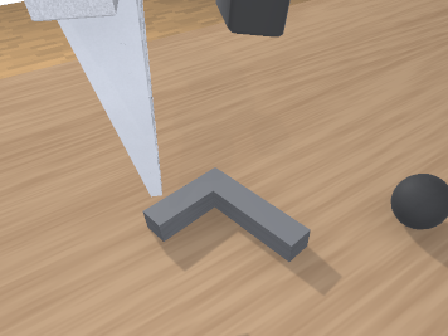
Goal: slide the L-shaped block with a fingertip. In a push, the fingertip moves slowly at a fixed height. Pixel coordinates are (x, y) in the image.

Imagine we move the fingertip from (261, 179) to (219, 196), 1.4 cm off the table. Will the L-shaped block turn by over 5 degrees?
Yes
